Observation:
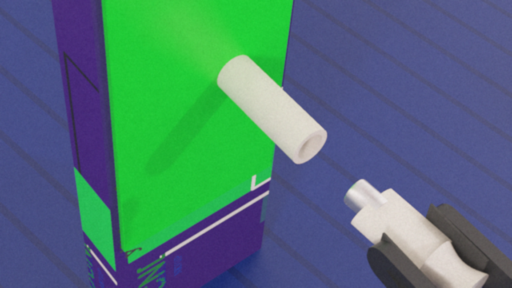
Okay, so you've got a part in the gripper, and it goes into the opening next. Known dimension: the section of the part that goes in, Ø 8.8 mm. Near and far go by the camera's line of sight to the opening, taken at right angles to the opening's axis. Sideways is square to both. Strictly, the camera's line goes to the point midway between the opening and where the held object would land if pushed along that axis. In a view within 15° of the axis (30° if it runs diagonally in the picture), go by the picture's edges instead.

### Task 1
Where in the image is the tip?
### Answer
(354, 190)

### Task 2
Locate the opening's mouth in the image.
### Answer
(310, 146)

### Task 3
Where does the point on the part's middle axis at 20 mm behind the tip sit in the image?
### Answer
(406, 237)

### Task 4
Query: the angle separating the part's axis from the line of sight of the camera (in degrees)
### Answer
72.6 degrees

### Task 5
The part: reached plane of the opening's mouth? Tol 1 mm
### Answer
No

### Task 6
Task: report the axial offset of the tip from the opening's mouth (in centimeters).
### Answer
1.86 cm

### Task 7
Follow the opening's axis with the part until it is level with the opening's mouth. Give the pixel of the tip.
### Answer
(311, 149)

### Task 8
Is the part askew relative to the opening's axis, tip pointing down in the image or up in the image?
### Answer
Down

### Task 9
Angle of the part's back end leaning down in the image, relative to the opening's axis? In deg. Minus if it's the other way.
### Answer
-2.9

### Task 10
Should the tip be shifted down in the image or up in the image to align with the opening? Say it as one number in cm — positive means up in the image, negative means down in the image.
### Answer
+0.01

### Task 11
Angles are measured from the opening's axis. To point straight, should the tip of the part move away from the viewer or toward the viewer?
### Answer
away

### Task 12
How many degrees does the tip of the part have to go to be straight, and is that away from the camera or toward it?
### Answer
3.8°, away from the camera

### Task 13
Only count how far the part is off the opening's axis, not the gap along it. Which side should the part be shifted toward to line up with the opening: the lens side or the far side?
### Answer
the lens side

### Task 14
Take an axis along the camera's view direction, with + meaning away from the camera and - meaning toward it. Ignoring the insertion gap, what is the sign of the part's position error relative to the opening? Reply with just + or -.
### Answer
+
